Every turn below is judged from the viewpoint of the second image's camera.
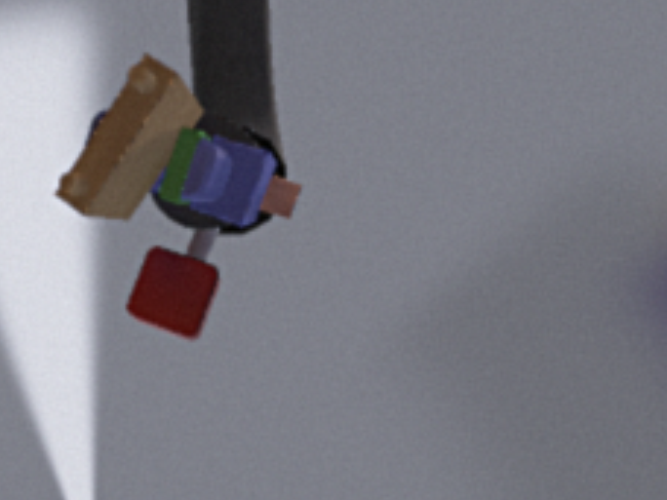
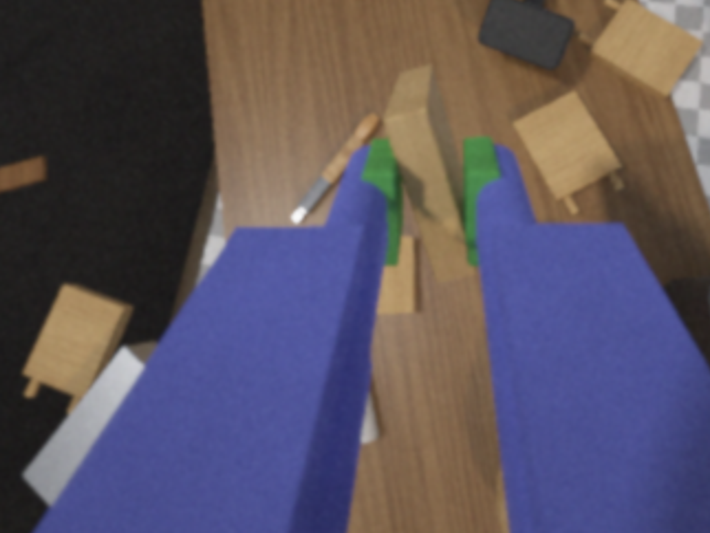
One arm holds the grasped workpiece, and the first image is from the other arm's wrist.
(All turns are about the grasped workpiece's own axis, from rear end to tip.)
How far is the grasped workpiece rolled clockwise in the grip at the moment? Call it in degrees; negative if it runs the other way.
-15
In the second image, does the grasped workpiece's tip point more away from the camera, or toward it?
away
